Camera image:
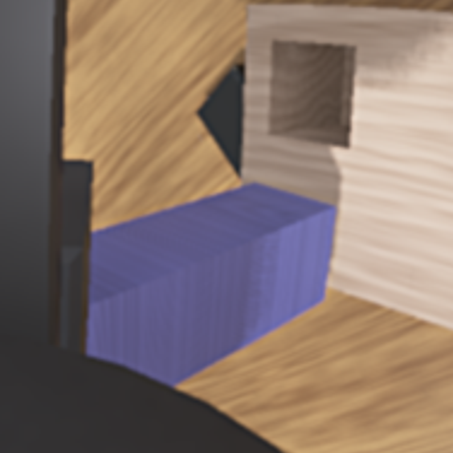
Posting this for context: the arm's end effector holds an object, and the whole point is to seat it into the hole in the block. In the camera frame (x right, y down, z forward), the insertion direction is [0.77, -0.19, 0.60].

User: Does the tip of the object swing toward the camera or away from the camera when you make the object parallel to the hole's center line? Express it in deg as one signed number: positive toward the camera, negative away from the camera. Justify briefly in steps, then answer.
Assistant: Tip at (289, 240)
50 mm back along its center line: (144, 302)
If it were straight, that would be at (143, 291)
The difference has a component of 2.1 px away from the camera
At about 3.26 px/mm, that's 2.1 / 3.26 = 0.6 mm
Its back end leans asin(0.6 / 50) = 1° that way, so its tip points toward the camera
Final answer: -1
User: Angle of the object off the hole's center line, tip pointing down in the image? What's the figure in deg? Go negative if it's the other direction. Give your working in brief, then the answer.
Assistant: Tip at (289, 240)
50 mm back along its center line: (144, 302)
If it were straight, that would be at (143, 291)
The difference has a component of 11.4 px down in the image
At about 4.99 px/mm, that's 11.4 / 4.99 = 2.3 mm
Its back end leans asin(2.3 / 50) = 3° that way, so its tip points up in the image
Final answer: -3
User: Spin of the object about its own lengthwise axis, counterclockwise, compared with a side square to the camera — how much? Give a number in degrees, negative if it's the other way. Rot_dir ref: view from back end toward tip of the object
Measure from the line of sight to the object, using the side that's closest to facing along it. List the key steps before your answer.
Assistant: Across its tip, its midline runs from (284, 284) to (293, 193)
Square to the camera, that would run from (308, 285) to (269, 195)
So it's rolled about 36° clockwise
Final answer: -36
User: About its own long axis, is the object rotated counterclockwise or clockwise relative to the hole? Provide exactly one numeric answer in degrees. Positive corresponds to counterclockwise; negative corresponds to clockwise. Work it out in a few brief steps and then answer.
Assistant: Across its tip, its midline runs from (284, 284) to (293, 193)
Matched to the hole, that would run from (286, 285) to (292, 193)
So it's rolled about 2° clockwise
Final answer: -2
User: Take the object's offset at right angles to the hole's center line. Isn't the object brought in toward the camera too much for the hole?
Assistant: No
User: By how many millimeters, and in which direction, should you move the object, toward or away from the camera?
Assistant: 10.8 mm toward the camera
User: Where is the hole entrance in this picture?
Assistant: (310, 92)
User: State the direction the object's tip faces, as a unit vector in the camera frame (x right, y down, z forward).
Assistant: [0.77, -0.24, 0.59]
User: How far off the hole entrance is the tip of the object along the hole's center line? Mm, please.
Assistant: 7.4 mm
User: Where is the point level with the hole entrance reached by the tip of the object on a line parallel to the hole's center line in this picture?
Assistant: (305, 234)
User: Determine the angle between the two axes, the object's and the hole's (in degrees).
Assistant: 3 degrees
